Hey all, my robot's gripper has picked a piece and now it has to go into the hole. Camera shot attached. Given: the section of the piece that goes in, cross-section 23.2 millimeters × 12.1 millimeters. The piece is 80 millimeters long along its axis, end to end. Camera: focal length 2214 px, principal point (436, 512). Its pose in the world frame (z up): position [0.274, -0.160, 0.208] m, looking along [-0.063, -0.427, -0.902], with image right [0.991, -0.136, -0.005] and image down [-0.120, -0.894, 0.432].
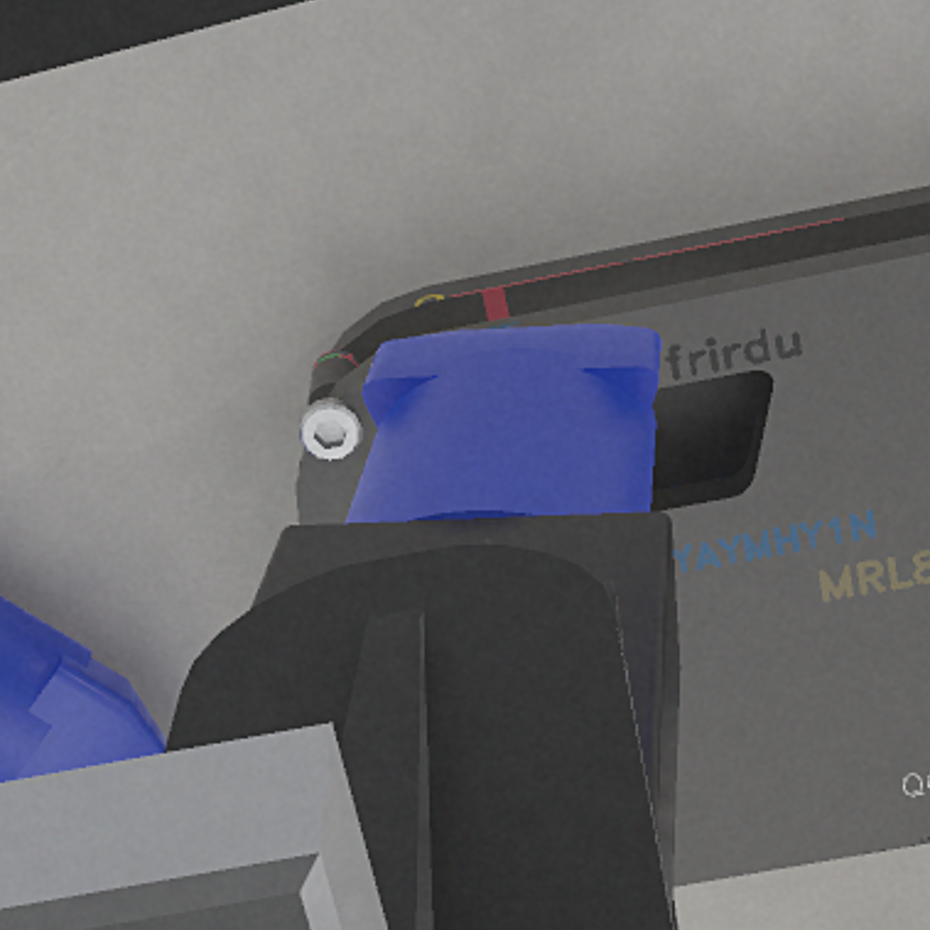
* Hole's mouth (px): (656, 451)
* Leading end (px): (529, 367)
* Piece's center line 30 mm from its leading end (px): (498, 519)
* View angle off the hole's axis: 25 degrees
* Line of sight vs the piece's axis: 22 degrees
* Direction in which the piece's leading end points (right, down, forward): [0.11, -0.43, 0.90]
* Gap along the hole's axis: 14.8 mm
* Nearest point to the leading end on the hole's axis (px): (671, 519)
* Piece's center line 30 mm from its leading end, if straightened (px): (543, 521)
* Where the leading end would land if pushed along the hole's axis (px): (524, 307)
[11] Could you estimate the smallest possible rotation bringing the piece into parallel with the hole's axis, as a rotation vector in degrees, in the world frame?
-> [1, 6, 0]
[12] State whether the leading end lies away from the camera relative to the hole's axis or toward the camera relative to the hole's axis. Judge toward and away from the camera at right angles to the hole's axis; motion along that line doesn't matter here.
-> Toward
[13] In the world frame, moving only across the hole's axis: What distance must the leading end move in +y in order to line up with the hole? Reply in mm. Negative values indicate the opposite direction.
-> -15.9
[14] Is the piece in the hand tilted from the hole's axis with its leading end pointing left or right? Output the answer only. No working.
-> Right
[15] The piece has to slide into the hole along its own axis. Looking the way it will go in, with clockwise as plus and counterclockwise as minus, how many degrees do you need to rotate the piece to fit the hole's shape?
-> -6°
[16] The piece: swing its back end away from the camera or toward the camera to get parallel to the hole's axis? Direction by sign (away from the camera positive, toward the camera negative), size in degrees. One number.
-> 1
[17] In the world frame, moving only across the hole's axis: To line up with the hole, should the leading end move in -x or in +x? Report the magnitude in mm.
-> +x, 10.6 mm
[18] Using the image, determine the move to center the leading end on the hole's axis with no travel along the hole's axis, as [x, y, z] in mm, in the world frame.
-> [10.6, -15.9, 0.0]
